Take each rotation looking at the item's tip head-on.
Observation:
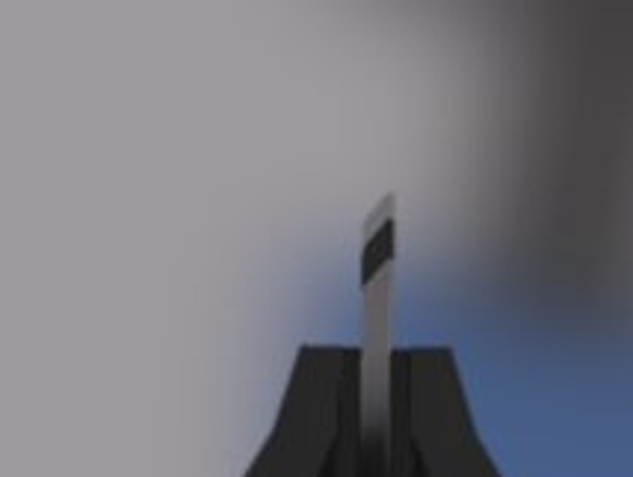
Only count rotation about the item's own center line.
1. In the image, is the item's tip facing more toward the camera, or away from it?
Away
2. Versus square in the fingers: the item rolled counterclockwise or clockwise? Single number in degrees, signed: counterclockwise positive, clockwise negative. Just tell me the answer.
24
